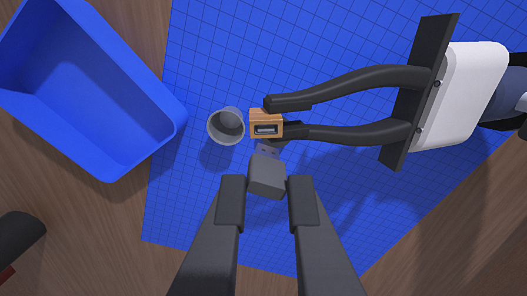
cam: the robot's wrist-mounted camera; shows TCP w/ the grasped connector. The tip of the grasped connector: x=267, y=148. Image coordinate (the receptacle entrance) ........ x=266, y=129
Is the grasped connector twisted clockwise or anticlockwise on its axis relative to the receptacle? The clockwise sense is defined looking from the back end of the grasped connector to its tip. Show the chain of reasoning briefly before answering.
Across its tip, its midline runs from x=256, y=145 to x=277, y=152
Matched to the receptacle, that would run from x=255, y=148 to x=278, y=148
So it's rolled about 21° clockwise
Final answer: Clockwise
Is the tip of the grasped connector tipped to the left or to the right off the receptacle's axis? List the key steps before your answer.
Tip at x=267, y=148
30 mm back along its center line: x=266, y=189
If it were straight, that would be at x=271, y=184
The difference has a component of 5.3 px to the left
At about 2.47 px/mm, that's 5.3 / 2.47 = 2.1 mm
Its back end leans asin(2.1 / 30) = 4° that way, so its tip points to the right
Final answer: Right
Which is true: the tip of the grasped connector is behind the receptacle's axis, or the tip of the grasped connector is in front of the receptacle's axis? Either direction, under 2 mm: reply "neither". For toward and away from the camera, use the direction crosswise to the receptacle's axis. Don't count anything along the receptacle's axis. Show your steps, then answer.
Tip at x=267, y=148, receptacle at x=266, y=129
Gap along the axis ≈ 10.8 mm
Pushed straight in, it lands at x=265, y=140
Its miss has a component of 10.3 px away from the viewer
Scale that way ≈ 1.58 px/mm
Offset = 10.3 / 1.58 = 6.5 mm
Final answer: Behind
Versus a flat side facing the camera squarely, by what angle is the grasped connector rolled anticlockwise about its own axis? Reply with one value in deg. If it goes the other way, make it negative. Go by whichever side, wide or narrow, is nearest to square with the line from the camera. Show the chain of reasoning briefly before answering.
Across its tip, its midline runs from x=256, y=145 to x=277, y=152
Square to the camera, that would run from x=255, y=148 to x=278, y=149
So it's rolled about 20° clockwise
Final answer: -20
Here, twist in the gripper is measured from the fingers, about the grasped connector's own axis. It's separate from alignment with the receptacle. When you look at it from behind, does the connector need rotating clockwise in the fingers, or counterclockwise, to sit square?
counterclockwise
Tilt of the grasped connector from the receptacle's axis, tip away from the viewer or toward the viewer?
Toward
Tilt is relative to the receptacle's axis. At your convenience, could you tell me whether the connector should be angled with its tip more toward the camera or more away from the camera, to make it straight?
Away
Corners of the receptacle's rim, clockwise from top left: x=255, y=125, x=277, y=125, x=277, y=133, x=255, y=133
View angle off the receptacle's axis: 23°
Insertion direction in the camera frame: [-0.04, -0.48, 0.88]
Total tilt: 6°
